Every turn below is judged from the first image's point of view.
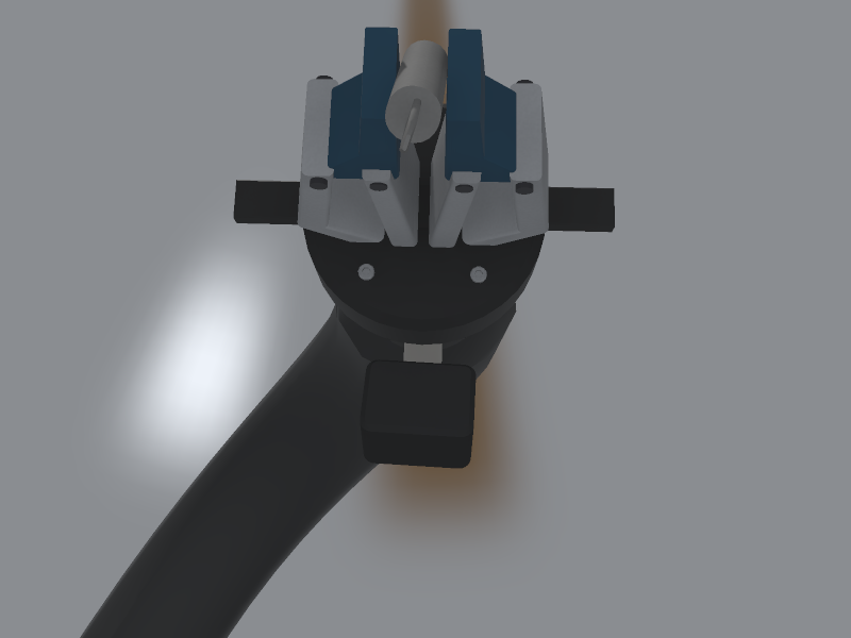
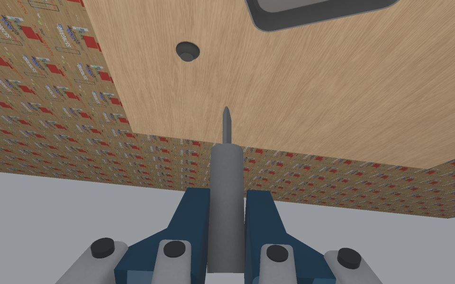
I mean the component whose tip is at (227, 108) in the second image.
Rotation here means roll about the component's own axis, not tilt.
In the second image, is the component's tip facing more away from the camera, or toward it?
away
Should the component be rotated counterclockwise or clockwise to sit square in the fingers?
counterclockwise
